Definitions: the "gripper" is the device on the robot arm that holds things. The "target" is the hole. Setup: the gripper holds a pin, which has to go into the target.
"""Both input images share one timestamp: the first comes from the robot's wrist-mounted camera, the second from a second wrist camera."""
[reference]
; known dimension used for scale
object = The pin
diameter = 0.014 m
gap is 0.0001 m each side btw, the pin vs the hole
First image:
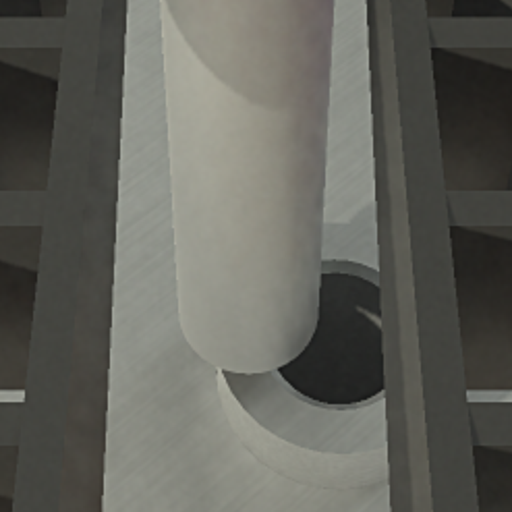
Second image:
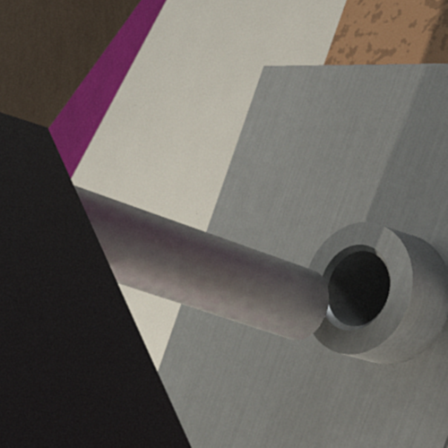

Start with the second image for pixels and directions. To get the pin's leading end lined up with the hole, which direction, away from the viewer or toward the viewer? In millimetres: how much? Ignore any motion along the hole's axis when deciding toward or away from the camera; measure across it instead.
Toward, 6.9 mm

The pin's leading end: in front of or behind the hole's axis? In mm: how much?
Behind, 6.9 mm

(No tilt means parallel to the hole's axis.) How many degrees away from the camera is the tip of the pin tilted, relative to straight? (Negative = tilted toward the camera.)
-2.4°

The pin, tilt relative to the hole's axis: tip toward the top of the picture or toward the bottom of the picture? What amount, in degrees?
Down, 2.3°

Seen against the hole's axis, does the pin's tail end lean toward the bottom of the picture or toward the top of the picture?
Up

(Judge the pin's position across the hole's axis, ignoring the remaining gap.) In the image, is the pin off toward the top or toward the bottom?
Bottom

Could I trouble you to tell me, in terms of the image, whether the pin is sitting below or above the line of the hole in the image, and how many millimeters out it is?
Below, 5.9 mm
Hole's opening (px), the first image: (337, 332)
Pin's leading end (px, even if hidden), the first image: (248, 312)
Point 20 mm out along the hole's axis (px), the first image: (346, 234)
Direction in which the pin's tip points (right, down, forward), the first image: [0.00, 0.72, 0.69]
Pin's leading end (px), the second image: (304, 305)
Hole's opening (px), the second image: (353, 287)
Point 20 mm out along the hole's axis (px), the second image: (265, 260)
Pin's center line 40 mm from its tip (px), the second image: (123, 244)
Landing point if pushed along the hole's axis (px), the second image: (317, 309)
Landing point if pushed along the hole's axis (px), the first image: (248, 327)
